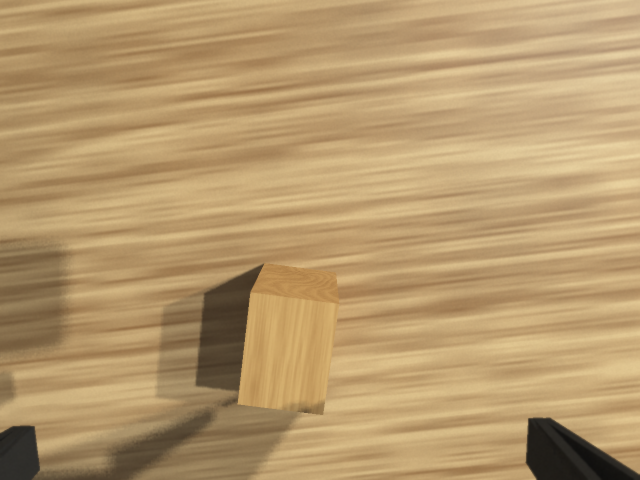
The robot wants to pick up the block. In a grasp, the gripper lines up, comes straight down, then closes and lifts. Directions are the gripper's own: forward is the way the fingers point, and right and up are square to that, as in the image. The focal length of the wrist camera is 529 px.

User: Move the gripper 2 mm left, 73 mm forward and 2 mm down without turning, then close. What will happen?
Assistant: It's held firmly, and lifts cleanly.
